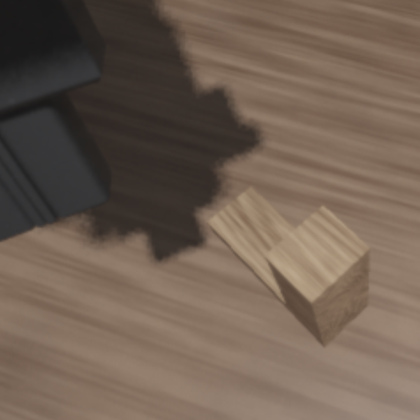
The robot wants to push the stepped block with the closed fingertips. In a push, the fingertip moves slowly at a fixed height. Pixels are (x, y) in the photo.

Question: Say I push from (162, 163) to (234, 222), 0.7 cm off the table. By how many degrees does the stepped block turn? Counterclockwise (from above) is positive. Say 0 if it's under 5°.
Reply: 0
